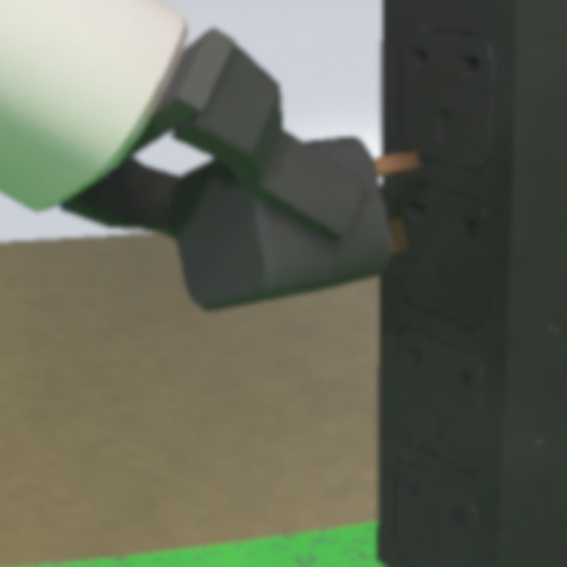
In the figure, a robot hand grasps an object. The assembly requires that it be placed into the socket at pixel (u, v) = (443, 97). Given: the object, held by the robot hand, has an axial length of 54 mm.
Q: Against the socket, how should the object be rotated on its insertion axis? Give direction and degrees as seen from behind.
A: Clockwise 21°

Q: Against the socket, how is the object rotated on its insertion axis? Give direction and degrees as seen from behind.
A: Anticlockwise 21°

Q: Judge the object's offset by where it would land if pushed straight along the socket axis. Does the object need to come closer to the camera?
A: Yes.

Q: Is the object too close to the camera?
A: No.

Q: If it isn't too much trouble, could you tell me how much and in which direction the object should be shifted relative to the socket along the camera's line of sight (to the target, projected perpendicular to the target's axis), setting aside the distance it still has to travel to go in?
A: 7.5 mm toward the camera

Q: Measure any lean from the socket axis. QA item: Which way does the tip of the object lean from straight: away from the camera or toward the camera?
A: The tip leans 3° away from the camera.

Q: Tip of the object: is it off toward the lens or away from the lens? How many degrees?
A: Away from the lens, 3°

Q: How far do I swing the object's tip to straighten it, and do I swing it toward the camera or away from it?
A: 3°, toward the camera

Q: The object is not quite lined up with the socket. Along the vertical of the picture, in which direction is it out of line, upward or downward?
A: Downward

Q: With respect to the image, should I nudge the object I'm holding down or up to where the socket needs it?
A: up
